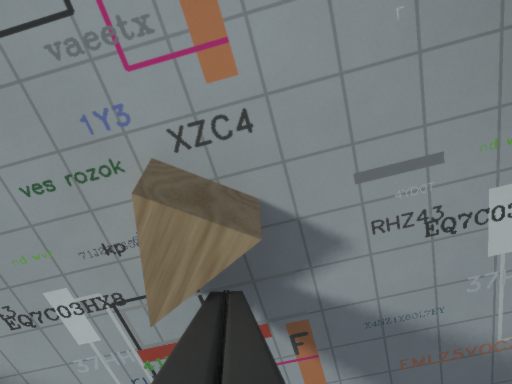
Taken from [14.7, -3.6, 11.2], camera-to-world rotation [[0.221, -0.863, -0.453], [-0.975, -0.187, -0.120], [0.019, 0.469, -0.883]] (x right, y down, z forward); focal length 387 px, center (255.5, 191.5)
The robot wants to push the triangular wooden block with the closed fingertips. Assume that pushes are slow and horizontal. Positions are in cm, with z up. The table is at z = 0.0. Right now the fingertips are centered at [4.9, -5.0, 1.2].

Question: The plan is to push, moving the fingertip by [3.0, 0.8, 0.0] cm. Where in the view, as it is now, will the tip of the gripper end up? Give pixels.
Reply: [219, 234]

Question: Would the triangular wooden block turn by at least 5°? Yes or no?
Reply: Yes

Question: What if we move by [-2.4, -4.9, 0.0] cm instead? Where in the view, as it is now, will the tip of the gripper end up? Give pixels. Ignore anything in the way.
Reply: [340, 372]

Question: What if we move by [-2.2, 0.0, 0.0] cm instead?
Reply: [216, 351]
